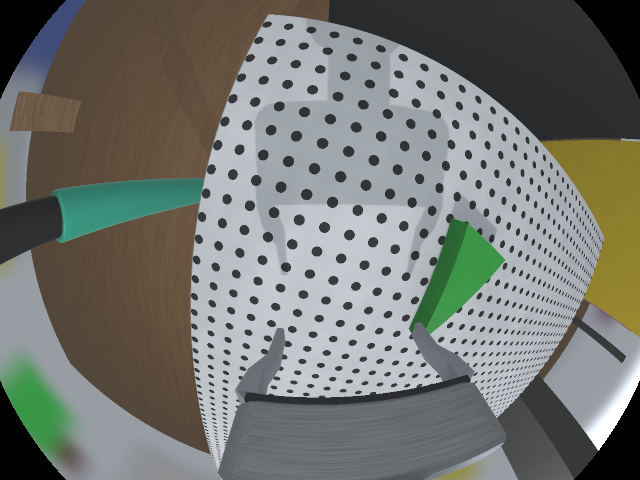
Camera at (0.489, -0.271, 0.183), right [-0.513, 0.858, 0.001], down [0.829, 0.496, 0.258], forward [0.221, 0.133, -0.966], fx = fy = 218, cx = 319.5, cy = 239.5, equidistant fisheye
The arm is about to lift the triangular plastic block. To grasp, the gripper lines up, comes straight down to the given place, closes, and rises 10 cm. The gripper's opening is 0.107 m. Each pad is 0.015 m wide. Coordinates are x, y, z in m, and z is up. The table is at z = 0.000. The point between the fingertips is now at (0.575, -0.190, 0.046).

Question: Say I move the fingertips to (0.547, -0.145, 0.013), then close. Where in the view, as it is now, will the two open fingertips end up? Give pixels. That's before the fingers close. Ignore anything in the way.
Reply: (347, 312) and (447, 303)

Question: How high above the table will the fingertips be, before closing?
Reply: 0.013 m

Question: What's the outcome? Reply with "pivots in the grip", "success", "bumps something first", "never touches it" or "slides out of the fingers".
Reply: bumps something first

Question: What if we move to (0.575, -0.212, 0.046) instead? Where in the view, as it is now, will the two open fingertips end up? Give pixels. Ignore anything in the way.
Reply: (260, 322) and (395, 321)

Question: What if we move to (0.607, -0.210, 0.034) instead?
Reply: (252, 338) and (370, 339)

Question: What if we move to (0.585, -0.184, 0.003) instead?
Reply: (292, 317) and (397, 313)

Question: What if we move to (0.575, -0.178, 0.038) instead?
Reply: (298, 335) and (419, 328)

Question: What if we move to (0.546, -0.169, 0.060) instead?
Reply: (326, 333) and (457, 320)

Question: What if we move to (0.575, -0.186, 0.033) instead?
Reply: (291, 328) and (411, 322)

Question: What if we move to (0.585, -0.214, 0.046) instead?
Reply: (253, 329) and (385, 329)

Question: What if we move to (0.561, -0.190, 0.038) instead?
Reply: (293, 318) and (420, 312)
